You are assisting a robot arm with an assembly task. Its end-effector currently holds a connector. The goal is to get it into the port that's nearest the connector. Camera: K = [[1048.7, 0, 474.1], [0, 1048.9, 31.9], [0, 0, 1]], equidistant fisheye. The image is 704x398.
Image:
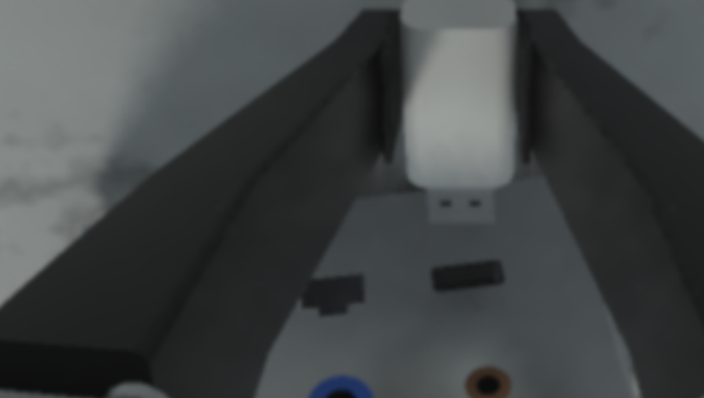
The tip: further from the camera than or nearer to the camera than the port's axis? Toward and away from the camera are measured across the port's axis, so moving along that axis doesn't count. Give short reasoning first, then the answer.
Tip at (460, 215), port at (467, 276)
Gap along the axis ≈ 13.4 mm
Pushed straight in, it lands at (462, 260)
Its miss has a component of 15.2 px further from the camera
Scale that way ≈ 4.0 px/mm
Offset = 15.2 / 4.0 = 3.8 mm
=> Further
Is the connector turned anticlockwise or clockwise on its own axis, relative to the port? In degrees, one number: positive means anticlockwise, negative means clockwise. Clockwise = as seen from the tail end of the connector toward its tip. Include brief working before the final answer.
Across its tip, its midline runs from (428, 215) to (493, 215)
Matched to the port, that would run from (428, 218) to (493, 211)
So it's rolled about 8° clockwise
=> -8
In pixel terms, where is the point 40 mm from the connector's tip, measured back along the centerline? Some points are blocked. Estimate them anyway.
(458, 46)
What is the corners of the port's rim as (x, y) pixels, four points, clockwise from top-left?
(433, 270), (497, 262), (501, 281), (437, 289)
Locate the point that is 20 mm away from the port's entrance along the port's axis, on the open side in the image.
(465, 206)
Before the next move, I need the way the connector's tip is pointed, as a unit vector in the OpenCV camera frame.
[0.00, 0.79, 0.62]
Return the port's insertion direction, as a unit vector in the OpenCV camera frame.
[0.02, 0.79, 0.62]
